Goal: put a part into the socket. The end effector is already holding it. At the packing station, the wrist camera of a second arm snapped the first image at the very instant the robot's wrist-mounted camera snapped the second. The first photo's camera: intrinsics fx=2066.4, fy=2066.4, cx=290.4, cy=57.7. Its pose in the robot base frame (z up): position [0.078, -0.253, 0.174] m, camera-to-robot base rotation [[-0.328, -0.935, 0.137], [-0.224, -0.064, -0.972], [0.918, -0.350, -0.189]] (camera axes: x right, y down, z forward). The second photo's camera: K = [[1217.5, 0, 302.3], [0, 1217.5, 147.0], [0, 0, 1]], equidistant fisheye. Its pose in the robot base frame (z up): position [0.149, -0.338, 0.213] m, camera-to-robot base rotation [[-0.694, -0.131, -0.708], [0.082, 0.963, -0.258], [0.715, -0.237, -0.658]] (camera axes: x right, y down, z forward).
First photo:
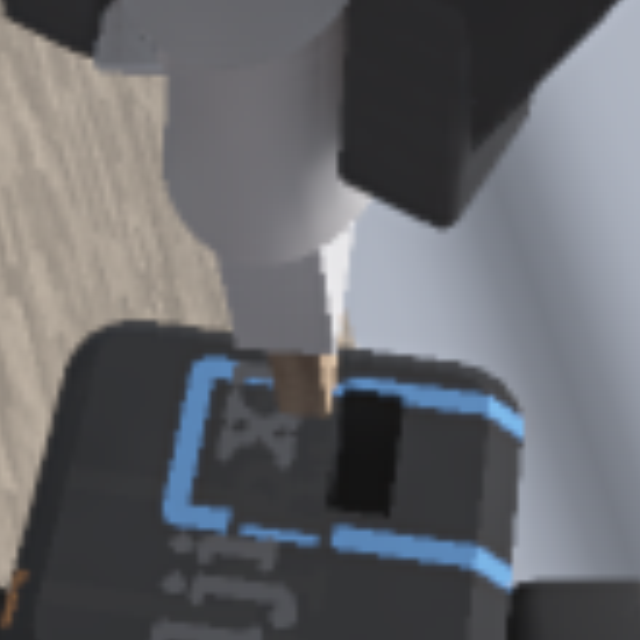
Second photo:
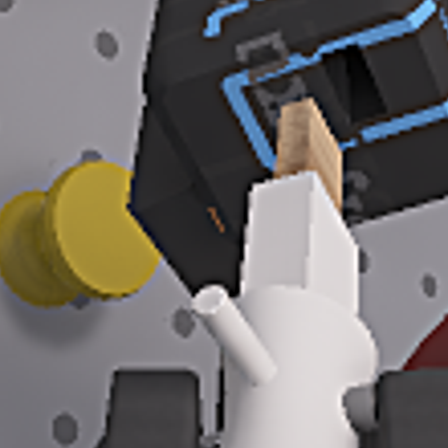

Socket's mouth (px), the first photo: (366, 450)
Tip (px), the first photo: (313, 361)
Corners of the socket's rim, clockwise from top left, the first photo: (343, 386), (405, 395), (389, 517), (324, 508)
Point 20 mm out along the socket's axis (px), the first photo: (383, 250)
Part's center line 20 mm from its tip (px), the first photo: (281, 165)
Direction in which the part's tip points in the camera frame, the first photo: [0.08, 0.58, 0.81]
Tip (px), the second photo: (312, 130)
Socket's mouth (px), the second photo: (353, 84)
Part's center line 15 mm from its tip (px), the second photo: (303, 267)
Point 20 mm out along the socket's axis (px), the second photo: (362, 234)
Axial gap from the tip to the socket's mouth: 6.7 mm
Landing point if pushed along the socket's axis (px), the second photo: (312, 84)
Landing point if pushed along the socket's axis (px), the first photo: (310, 423)
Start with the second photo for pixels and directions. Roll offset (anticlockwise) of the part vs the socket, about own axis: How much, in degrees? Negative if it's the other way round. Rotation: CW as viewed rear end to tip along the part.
1
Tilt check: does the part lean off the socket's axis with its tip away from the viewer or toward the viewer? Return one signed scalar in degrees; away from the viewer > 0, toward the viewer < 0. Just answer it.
-6
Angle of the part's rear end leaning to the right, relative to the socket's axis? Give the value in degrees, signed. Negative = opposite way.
-3
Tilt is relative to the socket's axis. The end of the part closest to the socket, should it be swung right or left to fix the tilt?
It should be swung left.
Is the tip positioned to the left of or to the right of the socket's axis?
Left
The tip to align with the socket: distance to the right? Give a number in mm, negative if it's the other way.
3.6
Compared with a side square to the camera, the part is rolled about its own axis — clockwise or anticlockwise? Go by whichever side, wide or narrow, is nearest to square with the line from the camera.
Anticlockwise
